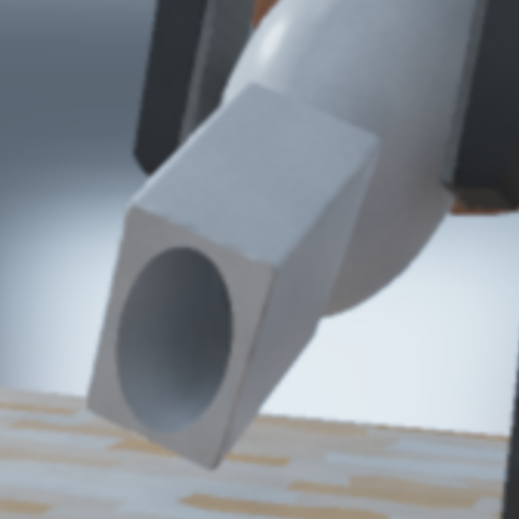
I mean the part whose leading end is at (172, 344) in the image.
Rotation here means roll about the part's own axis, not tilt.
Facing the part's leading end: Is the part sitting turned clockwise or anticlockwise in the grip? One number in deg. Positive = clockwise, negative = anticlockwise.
23
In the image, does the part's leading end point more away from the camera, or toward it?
toward
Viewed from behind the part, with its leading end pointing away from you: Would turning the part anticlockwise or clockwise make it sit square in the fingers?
clockwise
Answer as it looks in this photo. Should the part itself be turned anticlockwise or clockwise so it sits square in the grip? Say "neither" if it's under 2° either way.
anticlockwise
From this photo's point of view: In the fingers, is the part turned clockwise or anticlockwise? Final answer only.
clockwise
